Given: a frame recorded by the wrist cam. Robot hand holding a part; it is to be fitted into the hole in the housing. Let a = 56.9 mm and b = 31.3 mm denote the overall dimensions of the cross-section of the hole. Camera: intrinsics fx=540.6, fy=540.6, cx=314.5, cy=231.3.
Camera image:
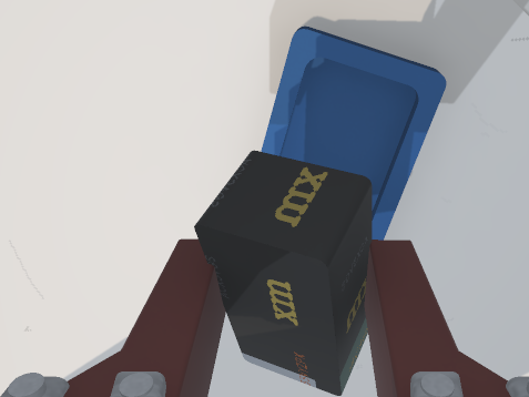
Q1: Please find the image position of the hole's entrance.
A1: (333, 171)

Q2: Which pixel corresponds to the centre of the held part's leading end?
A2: (318, 247)

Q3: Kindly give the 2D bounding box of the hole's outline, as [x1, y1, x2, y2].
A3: [254, 52, 423, 270]

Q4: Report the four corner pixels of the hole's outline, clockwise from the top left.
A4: (309, 52), (423, 90), (353, 270), (254, 241)

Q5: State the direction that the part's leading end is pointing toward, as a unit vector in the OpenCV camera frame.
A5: [0.40, -0.71, 0.58]

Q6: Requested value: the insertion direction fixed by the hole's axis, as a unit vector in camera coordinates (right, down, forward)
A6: [0.04, -0.43, 0.90]

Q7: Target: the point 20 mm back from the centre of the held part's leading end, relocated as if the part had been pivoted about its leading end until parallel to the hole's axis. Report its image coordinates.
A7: (314, 293)

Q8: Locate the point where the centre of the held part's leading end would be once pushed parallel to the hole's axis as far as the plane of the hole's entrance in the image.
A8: (321, 195)

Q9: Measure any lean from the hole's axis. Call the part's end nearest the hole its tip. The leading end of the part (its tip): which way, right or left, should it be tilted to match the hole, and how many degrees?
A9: Left, 21°

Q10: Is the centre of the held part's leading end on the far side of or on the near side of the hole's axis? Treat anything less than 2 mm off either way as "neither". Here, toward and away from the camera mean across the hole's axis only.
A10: Far side

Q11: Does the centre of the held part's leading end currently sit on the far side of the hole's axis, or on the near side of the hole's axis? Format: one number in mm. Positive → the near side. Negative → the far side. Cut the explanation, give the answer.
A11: -7.4

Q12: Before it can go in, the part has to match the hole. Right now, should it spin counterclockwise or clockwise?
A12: clockwise

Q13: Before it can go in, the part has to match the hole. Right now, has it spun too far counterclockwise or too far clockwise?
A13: counterclockwise

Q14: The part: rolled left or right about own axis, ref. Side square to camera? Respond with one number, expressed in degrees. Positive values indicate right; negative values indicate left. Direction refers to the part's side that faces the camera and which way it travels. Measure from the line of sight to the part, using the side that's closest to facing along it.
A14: -22

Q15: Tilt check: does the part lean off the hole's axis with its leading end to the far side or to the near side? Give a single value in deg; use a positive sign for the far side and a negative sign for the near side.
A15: -26

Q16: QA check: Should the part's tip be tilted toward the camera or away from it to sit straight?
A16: The tip should be tilted 26° away from the camera.
